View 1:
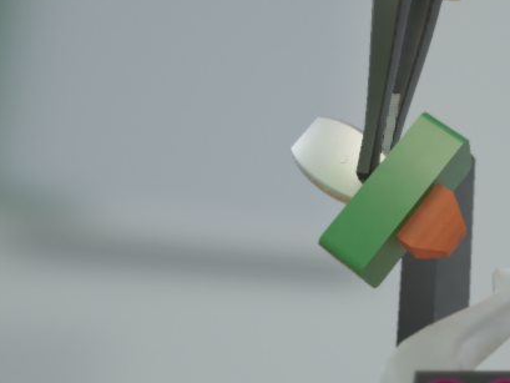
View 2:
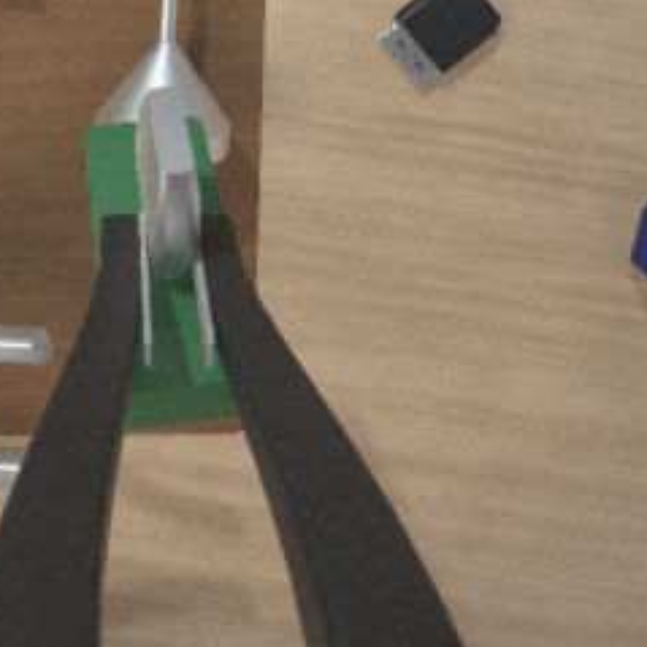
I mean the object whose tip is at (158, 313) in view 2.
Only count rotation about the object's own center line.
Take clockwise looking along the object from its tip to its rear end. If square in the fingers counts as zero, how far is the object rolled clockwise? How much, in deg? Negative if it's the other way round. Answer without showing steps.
7
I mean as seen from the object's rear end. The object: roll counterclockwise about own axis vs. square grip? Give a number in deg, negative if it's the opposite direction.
7
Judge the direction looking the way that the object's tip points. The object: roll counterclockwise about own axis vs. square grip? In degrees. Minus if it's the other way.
7
